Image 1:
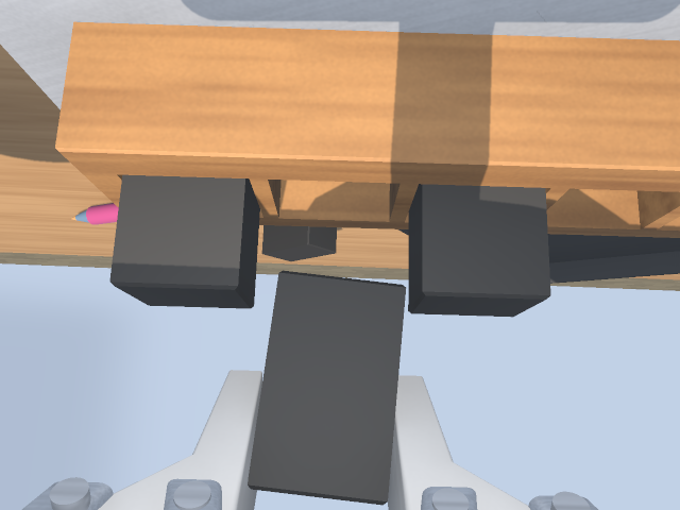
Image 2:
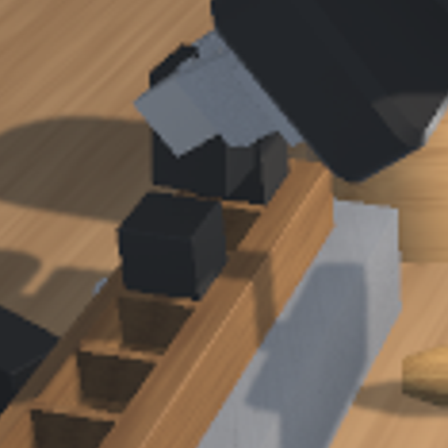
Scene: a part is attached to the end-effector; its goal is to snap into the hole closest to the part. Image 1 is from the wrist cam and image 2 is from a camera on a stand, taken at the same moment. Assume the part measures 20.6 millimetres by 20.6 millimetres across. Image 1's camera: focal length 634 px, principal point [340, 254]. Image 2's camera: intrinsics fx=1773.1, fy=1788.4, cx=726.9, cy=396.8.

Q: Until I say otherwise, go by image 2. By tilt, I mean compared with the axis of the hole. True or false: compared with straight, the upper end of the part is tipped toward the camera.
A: False
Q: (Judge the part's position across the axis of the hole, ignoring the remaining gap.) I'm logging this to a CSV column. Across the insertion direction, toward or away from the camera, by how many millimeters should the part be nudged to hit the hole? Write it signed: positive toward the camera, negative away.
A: -1.7
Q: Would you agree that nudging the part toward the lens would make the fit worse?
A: Yes
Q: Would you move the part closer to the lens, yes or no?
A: No
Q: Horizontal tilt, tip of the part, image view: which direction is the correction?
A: Right
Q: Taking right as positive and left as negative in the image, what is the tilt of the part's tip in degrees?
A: -5°
